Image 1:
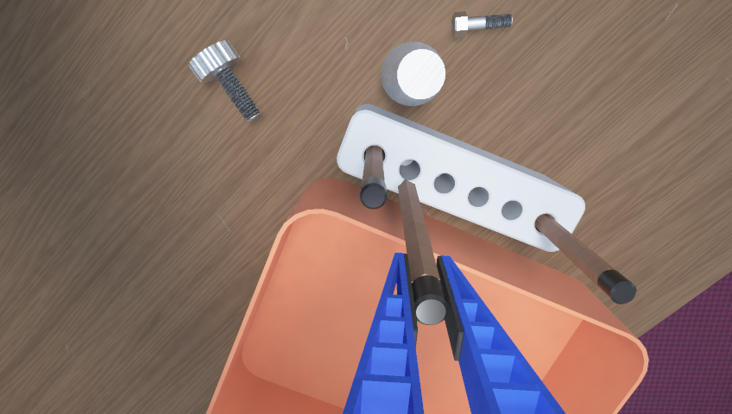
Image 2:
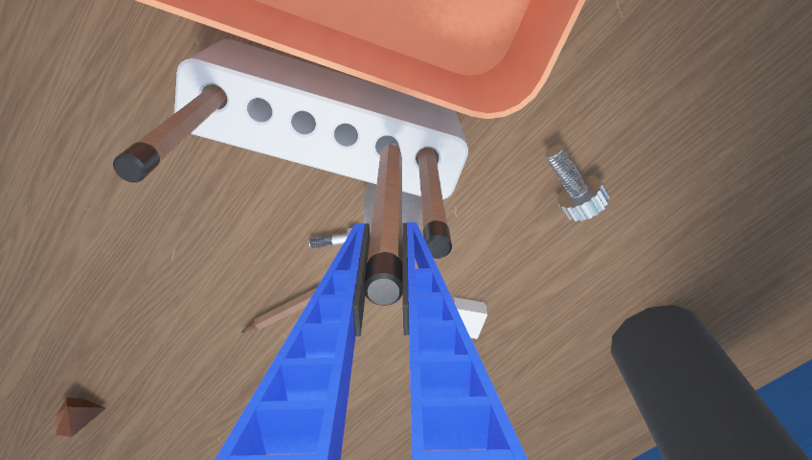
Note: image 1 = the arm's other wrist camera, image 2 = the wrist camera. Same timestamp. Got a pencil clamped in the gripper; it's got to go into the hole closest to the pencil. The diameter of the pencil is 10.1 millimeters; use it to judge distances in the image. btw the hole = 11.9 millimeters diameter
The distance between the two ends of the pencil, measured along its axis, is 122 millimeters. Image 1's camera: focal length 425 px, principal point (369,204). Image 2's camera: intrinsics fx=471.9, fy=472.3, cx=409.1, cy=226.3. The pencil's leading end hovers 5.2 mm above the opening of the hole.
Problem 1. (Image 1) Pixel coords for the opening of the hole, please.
(409,170)
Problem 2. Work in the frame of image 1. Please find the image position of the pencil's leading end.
(405,180)
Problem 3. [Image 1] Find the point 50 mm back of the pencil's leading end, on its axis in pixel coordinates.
(411,214)
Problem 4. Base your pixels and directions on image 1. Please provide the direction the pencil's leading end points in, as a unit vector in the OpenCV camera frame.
[0.02, -0.35, 0.94]
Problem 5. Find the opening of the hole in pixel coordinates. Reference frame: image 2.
(387,147)
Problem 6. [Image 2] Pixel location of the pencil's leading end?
(392,142)
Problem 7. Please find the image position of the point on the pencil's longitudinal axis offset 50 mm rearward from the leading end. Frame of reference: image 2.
(389,182)
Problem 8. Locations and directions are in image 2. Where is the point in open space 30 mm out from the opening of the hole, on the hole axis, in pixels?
(385,173)
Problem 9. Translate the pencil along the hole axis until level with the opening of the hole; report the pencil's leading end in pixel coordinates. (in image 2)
(392,139)
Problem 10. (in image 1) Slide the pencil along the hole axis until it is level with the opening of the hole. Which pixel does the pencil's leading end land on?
(404,177)
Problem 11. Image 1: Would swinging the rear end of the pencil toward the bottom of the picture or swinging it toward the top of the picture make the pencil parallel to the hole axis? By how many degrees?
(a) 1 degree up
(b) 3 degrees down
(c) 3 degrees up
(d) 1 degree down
c
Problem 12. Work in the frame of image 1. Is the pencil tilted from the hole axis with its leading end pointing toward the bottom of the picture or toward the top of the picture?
up
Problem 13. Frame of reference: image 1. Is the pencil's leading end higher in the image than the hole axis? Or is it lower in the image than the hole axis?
lower
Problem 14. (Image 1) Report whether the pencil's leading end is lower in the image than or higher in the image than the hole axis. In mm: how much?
lower, 4.3 mm
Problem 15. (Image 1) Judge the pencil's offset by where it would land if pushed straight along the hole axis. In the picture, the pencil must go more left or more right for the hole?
More right
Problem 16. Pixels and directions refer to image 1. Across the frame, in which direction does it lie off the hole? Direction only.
left
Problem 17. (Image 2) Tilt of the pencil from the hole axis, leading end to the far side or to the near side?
far side
